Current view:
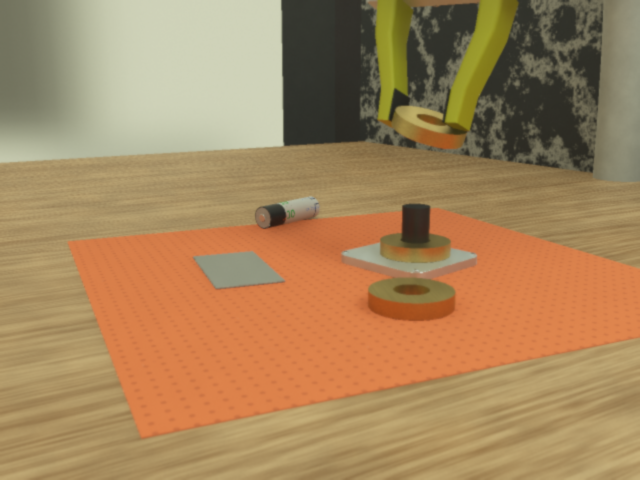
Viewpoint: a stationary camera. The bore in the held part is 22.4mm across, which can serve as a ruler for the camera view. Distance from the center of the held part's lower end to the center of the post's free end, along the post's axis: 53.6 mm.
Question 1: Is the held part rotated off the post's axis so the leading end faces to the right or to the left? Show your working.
Leading end at (426, 134)
10 mm back along its center line: (431, 120)
If it were straight, that would be at (427, 119)
The difference has a component of 3.9 px to the right
At about 1.43 px/mm, that's 3.9 / 1.43 = 2.7 mm
Its top leans asin(2.7 / 10) = 16° that way, so its leading end points to the left
Answer: left
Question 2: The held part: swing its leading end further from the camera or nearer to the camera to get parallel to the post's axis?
nearer
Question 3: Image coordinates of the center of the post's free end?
(416, 206)
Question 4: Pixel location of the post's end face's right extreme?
(430, 206)
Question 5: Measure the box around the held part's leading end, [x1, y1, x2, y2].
[391, 119, 462, 149]
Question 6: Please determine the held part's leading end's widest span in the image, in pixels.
74 px
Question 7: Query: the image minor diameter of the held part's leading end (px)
21 px
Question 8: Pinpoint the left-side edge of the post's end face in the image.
(402, 205)
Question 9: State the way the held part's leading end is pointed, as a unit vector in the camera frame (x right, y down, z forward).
[-0.24, 0.86, 0.45]
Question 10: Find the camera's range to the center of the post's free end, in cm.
52.2 cm
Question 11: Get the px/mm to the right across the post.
1.4
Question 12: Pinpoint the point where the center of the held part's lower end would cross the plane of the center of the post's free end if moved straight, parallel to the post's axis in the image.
(424, 208)
